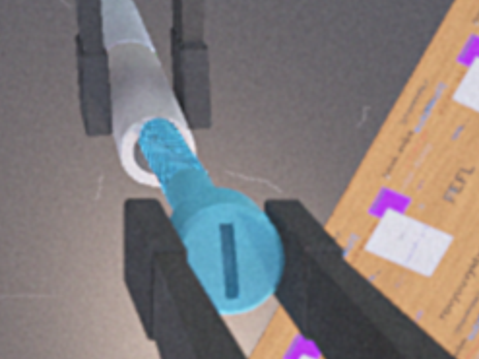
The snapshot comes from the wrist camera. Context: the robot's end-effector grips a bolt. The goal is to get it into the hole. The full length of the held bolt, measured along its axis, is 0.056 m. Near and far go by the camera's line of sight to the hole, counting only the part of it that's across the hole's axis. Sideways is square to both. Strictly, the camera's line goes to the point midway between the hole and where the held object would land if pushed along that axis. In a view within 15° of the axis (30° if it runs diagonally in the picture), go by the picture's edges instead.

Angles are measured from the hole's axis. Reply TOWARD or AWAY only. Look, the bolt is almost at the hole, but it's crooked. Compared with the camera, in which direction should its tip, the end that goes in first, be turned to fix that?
TOWARD
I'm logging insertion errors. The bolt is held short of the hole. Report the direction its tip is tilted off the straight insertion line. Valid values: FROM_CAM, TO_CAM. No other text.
FROM_CAM
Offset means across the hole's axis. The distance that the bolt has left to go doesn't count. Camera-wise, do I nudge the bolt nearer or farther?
farther
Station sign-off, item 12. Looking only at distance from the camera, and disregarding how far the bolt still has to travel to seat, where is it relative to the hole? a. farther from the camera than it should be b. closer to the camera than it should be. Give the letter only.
b
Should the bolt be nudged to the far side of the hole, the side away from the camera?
Yes
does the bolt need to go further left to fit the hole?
yes
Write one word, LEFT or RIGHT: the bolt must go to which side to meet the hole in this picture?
LEFT
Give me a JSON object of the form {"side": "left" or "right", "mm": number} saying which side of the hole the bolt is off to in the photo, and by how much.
{"side": "right", "mm": 1.2}
